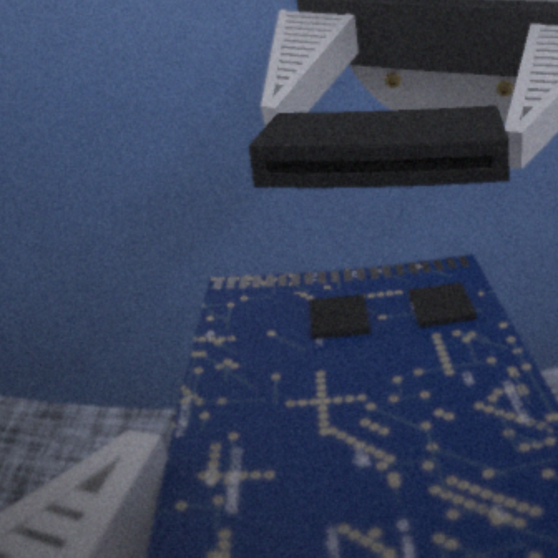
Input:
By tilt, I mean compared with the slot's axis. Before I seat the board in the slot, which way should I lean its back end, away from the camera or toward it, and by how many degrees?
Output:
Away from the camera, by 4 degrees.
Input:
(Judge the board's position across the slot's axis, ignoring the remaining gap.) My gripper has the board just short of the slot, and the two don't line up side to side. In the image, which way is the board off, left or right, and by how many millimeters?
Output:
Left, 1.0 mm
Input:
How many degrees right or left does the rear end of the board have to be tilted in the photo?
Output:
10° left.
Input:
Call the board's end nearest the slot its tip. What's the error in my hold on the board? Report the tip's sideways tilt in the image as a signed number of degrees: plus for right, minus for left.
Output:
-10°
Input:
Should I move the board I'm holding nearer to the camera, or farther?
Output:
I should move it nearer.
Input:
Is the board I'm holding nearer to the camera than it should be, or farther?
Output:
It's farther than it should be.
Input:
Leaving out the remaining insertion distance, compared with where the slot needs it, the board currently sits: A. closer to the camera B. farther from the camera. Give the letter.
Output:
B
